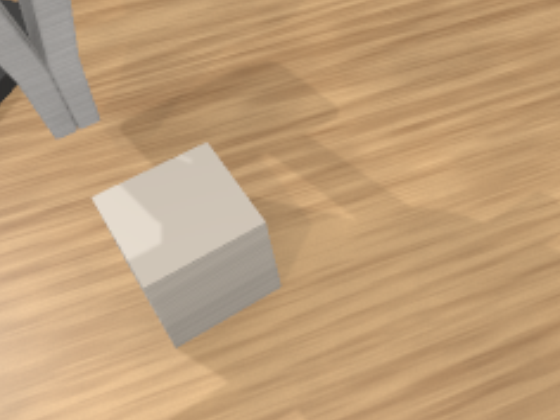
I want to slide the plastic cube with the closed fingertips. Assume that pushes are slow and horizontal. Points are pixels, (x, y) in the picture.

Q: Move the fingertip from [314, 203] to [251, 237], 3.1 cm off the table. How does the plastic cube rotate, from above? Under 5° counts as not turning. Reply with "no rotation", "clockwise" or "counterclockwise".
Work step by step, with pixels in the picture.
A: In the picture, it goes mostly left.
The center of mass is at [191, 244]. Projected to the push's height, it's at [184, 226].
The push's line passes below the center of mass.
Pushing left, below the center of mass, turns it clockwise.
Answer: clockwise
